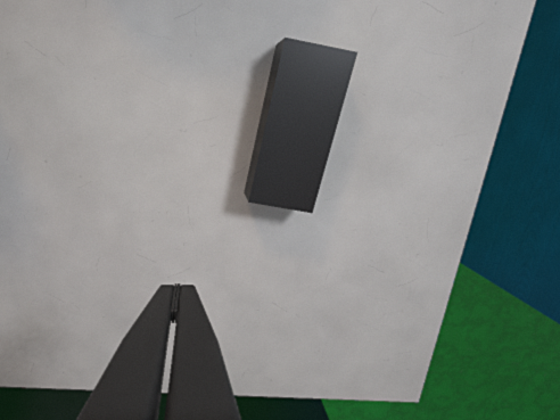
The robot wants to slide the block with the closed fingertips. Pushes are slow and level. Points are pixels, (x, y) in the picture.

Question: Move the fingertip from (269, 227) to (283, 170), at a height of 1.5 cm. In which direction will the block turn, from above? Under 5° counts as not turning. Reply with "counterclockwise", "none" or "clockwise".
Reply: none
